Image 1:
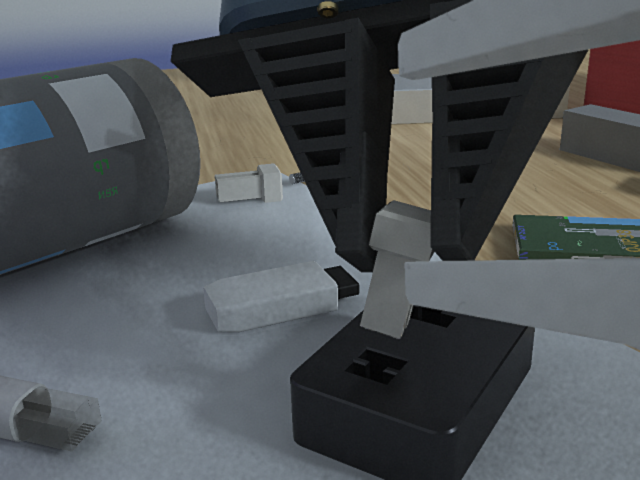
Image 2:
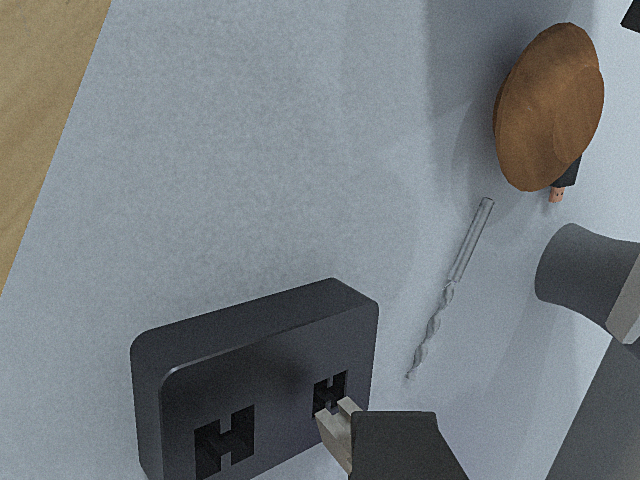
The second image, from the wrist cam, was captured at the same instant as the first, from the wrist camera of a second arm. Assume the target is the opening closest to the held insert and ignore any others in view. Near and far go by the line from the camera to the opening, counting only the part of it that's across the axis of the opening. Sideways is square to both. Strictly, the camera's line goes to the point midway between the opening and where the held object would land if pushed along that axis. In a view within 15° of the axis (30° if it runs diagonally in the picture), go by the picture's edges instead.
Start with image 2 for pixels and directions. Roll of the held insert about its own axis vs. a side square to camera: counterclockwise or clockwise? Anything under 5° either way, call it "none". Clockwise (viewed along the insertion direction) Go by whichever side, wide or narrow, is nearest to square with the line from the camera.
Clockwise

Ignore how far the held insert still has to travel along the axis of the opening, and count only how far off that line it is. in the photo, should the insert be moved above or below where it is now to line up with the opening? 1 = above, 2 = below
1

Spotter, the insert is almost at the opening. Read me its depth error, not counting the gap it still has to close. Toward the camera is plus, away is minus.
+2.7 mm

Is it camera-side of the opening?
Yes.

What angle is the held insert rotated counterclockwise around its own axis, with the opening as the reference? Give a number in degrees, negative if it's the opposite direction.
13.6

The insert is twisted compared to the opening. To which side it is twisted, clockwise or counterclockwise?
Counterclockwise

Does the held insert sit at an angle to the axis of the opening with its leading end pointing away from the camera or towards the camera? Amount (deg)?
Away, 13.6°

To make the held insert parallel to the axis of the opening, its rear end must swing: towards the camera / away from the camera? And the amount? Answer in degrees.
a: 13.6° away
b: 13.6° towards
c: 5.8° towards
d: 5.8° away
a
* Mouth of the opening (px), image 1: x=376, y=364
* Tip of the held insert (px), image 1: x=384, y=326
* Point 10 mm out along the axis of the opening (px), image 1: x=376, y=327
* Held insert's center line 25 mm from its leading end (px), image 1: x=409, y=225
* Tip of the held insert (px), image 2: x=334, y=419
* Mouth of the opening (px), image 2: x=330, y=394
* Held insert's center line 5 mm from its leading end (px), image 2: x=344, y=430
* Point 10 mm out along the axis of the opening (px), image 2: x=354, y=415
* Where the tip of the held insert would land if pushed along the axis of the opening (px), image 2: x=315, y=402
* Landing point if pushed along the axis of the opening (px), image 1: x=383, y=354
